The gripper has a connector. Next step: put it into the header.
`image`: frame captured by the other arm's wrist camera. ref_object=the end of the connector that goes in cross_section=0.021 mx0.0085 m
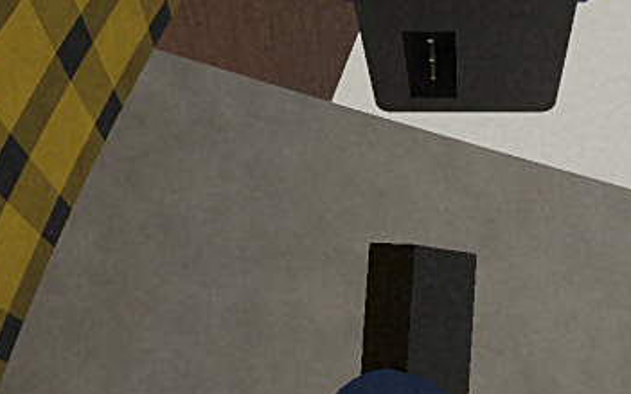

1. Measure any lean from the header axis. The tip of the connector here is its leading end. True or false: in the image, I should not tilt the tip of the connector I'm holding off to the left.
False
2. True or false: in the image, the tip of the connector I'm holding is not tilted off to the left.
True
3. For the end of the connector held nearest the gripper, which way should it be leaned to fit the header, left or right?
right
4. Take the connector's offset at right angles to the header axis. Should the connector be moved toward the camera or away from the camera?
toward the camera
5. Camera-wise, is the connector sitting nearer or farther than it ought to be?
farther
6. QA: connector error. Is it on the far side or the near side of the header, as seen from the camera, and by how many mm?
Far side, 6 mm
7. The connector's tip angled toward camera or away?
toward
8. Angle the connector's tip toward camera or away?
away
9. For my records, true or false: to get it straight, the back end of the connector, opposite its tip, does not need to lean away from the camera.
True
